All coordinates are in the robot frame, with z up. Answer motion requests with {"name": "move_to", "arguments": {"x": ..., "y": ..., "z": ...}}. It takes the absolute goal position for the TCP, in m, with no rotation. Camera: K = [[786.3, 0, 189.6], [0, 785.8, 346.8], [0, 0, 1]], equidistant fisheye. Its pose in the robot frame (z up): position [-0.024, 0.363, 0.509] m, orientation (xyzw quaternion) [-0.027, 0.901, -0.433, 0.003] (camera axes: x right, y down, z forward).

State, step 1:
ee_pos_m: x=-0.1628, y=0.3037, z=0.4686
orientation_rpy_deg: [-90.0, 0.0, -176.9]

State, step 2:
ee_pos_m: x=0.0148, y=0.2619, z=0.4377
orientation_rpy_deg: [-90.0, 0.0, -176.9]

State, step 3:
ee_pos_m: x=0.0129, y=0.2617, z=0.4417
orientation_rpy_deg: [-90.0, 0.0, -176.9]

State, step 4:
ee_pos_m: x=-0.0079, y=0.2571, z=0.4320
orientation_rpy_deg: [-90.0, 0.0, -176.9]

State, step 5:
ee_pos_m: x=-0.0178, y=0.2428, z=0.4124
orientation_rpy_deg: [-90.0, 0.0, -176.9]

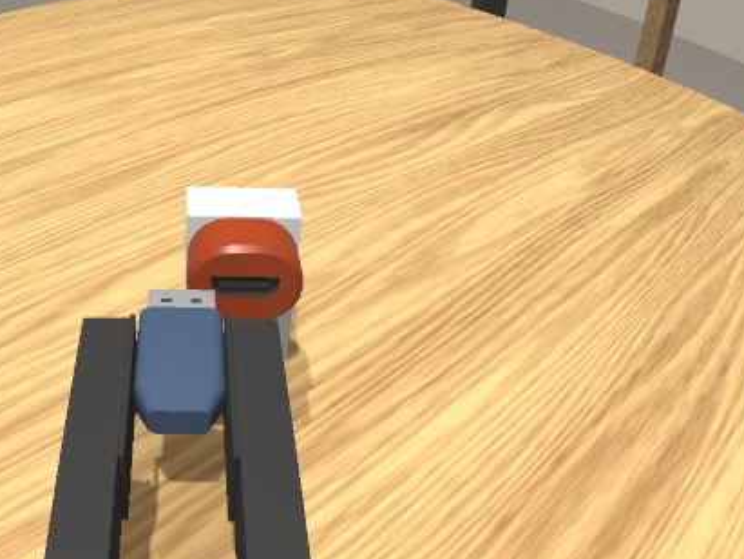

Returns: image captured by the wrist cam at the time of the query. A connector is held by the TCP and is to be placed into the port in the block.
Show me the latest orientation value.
[-90.0, 0.0, -176.9]

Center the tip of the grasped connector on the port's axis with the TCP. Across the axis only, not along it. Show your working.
Now at x=-0.0178, y=0.2428, z=0.4124
Move by x=-0.0137, y=-0.0007, z=0.0008
x: -0.0178 - 0.0137 = -0.0315
y: 0.2428 - 0.0007 = 0.2421
z: 0.4124 + 0.0008 = 0.4132
Final answer: {"name": "move_to", "arguments": {"x": -0.0315, "y": 0.2421, "z": 0.4132}}
